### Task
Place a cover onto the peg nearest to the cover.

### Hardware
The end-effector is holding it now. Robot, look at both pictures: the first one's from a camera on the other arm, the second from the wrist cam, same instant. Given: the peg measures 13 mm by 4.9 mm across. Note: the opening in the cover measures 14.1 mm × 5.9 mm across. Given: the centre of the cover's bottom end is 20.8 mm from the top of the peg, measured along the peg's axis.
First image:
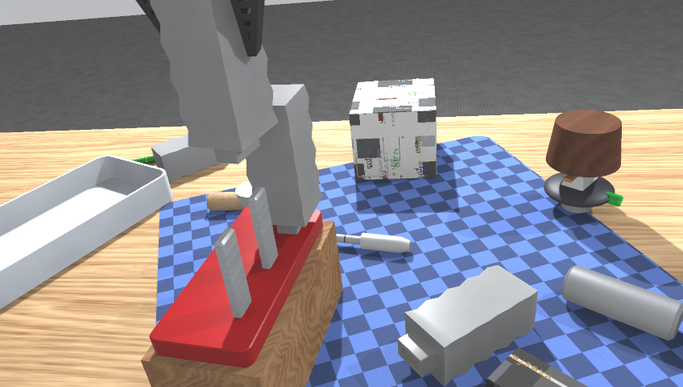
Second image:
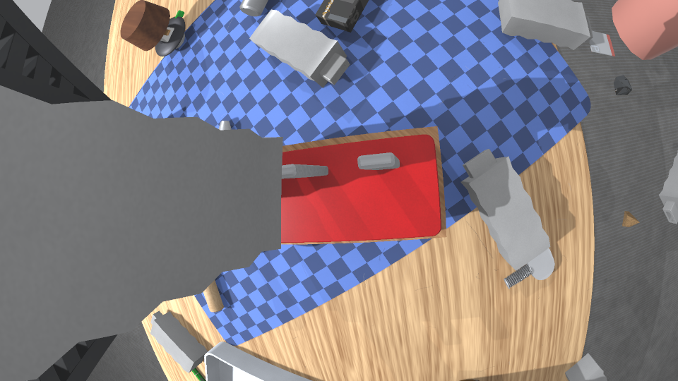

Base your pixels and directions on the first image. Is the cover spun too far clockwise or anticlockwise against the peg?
clockwise
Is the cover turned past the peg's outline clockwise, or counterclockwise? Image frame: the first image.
clockwise
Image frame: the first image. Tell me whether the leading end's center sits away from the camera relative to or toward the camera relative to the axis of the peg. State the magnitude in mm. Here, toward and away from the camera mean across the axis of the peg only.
2.6 mm away
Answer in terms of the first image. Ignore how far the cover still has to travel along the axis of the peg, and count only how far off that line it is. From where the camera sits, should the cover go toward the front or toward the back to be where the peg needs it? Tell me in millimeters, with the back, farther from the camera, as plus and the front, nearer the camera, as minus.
-2.6 mm
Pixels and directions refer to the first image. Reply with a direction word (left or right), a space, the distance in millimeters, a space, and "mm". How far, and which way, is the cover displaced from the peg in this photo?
left 4.2 mm
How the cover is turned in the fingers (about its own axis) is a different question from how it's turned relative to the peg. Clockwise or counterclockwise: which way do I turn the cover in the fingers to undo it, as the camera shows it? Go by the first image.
counterclockwise
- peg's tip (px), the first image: (256, 192)
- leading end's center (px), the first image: (238, 153)
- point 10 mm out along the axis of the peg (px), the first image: (252, 174)
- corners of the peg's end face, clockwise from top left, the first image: (257, 186), (262, 186), (254, 197), (249, 197)
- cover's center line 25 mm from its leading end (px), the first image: (228, 104)
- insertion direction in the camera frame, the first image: [0.10, 0.86, 0.50]
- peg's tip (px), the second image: (279, 171)
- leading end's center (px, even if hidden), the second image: (250, 188)
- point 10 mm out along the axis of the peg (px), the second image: (266, 172)
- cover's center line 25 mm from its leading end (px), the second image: (194, 194)
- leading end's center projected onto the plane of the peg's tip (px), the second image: (279, 184)
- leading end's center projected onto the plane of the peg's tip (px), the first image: (247, 191)
